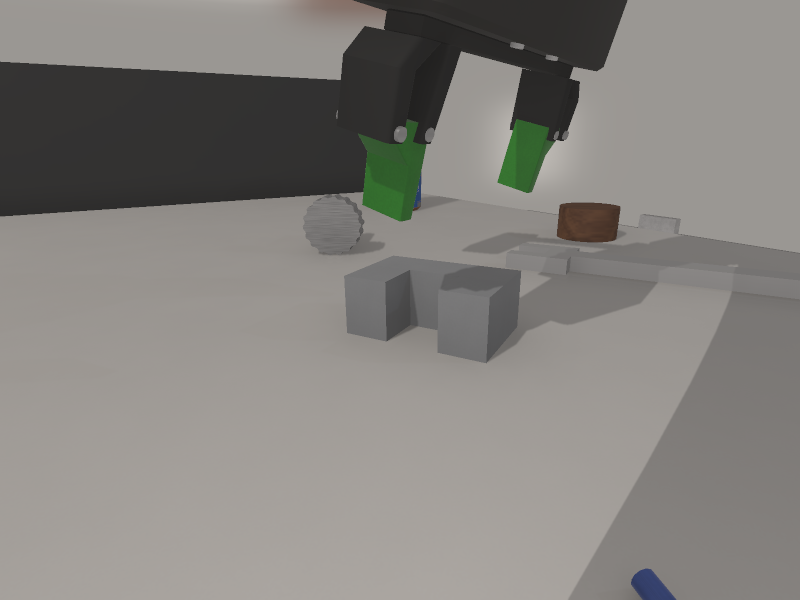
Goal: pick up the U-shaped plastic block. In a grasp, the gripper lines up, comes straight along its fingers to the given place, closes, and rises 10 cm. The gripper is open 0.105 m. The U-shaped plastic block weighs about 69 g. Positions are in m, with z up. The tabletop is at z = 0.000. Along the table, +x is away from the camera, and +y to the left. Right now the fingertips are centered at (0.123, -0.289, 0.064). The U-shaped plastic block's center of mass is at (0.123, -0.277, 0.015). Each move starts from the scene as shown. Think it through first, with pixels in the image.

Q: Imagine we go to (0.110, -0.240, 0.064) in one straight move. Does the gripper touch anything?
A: Path of the gripper's tip: (462, 197) to (351, 202)
Height above the table: 0.064 m to 0.064 m
Nothing is in the way.
Answer: No

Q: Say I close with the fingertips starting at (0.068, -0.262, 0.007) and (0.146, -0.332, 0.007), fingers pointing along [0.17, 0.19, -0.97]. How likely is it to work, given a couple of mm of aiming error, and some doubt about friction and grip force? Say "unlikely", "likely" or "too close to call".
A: Open fingertips: (406, 364) and (532, 297)
Their height above the table: 0.007 m
Way in: clear.
The fingers overlap it by 0.025 m from their tips.
Width at the pads: 0.049 m
Once gripped, the pads press on it head-on.
Weight: about 69 g
Center of mass: (435, 300)
The pads can hold that.
Answer: likely

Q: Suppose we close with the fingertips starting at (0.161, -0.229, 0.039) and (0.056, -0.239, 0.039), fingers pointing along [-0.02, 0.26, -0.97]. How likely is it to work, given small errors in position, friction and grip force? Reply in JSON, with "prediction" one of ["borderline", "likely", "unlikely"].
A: Open fingertips: (343, 237) and (336, 296)
Their height above the table: 0.039 m
Way in: clear.
Between the pads: nothing. They close 0.008 m short of it.
Answer: {"prediction": "unlikely"}

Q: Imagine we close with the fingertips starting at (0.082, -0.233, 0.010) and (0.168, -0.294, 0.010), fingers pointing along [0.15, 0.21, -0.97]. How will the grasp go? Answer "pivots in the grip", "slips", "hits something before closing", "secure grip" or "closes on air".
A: Open fingertips: (336, 343) and (458, 282)
Their height above the table: 0.010 m
Way in: clear.
The fingers overlap it by 0.022 m from their tips.
Width at the pads: 0.047 m
Once gripped, the pads press on it about 5° from head-on.
Weight: about 69 g
Center of mass: (435, 300)
The pads can hold that.
Answer: secure grip

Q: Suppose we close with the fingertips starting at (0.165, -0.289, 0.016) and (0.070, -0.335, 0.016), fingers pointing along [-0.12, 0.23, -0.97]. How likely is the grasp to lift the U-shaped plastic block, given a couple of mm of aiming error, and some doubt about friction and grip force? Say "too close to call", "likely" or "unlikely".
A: Open fingertips: (450, 274) and (597, 338)
Their height above the table: 0.016 m
Way in: clear.
The fingers overlap it by 0.014 m from their tips.
They meet a corner or a slope.
That's too steep for friction to hold.
Answer: unlikely

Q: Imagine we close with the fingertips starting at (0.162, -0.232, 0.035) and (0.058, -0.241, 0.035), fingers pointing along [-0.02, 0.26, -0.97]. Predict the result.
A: Open fingertips: (348, 243) and (345, 305)
Their height above the table: 0.035 m
Way in: clear.
Between the pads: nothing. They close 0.004 m short of it.
Answer: The fingers miss it, and close on air.
